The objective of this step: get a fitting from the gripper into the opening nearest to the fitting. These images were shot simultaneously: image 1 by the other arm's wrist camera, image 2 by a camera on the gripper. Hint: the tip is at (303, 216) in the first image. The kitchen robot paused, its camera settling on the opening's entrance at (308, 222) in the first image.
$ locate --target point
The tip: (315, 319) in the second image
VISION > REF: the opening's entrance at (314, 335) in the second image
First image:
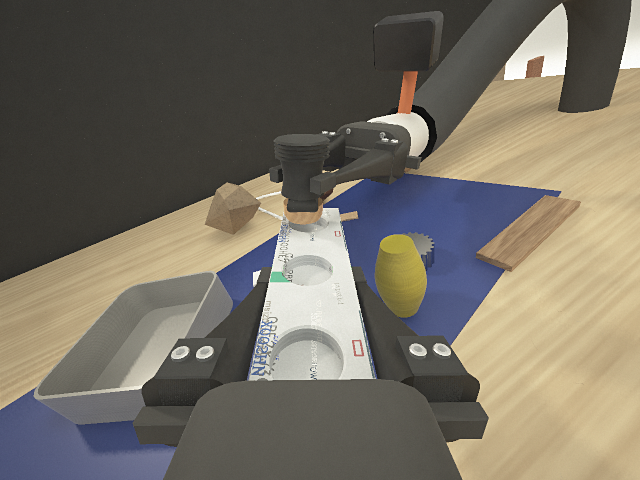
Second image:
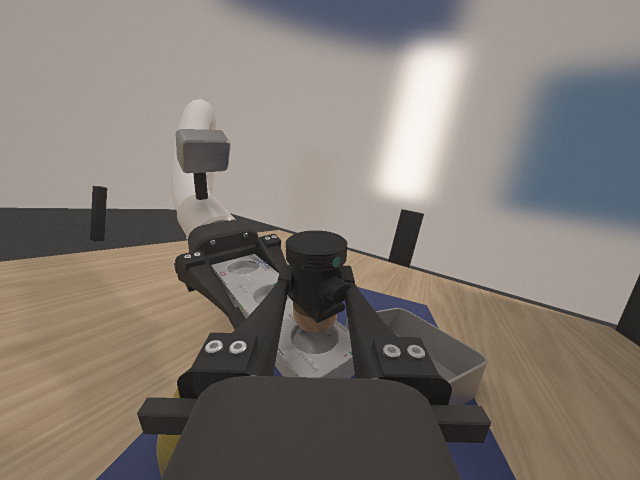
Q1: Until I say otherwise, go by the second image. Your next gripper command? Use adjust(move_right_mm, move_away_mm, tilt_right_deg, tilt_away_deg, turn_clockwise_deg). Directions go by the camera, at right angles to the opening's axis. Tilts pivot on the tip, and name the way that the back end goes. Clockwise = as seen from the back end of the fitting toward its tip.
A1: adjust(0.2, -6.3, 0, 0, 0)
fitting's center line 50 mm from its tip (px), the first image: (302, 148)
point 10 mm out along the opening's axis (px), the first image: (308, 210)
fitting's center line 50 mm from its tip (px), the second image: (316, 249)
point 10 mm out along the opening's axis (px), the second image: (315, 322)
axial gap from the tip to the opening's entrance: 7.6 mm
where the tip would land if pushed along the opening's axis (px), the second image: (314, 328)
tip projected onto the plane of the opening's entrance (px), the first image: (303, 225)
